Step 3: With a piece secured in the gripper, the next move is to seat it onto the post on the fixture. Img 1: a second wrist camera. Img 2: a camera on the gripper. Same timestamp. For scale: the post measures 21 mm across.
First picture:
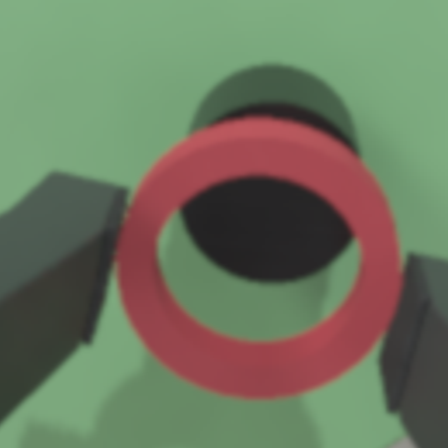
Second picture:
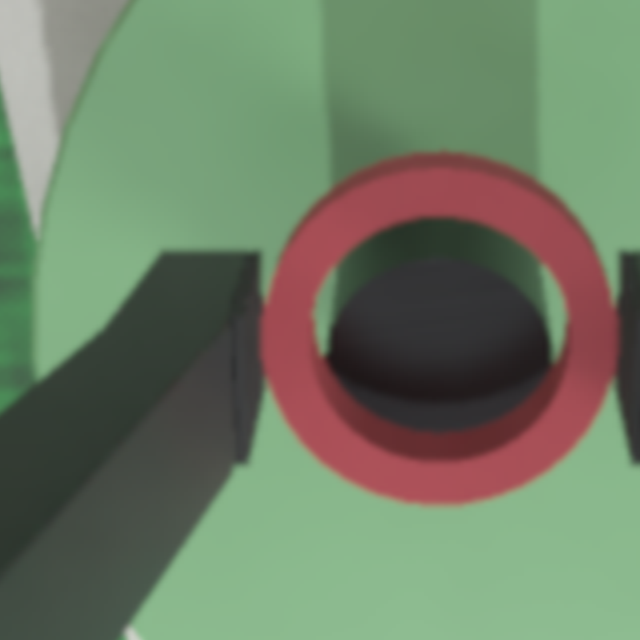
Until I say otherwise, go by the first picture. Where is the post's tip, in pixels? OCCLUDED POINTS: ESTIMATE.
(272, 194)
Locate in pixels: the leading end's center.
(259, 250)
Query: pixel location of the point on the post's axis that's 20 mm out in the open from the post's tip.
(272, 251)
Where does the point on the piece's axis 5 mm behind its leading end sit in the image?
(258, 268)
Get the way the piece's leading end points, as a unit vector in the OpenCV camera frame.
[0.06, -0.38, 0.92]
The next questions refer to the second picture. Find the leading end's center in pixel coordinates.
(439, 316)
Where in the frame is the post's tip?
(439, 366)
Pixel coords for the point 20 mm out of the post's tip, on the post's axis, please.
(439, 475)
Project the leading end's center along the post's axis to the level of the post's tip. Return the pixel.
(439, 306)
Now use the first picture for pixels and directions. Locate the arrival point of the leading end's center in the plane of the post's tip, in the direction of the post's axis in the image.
(259, 244)
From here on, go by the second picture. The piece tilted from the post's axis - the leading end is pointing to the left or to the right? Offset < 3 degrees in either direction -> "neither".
neither
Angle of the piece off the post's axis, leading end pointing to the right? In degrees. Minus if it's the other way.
0
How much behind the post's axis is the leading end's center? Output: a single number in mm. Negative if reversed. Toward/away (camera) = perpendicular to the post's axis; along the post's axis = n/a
-6
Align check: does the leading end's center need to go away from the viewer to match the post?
Yes
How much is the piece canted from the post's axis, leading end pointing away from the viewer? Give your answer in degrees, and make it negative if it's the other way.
4
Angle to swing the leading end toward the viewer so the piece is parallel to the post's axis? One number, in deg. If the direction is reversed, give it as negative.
4
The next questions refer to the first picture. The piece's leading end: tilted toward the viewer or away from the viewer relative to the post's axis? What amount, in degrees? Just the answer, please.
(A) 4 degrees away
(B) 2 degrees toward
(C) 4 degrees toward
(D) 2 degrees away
C
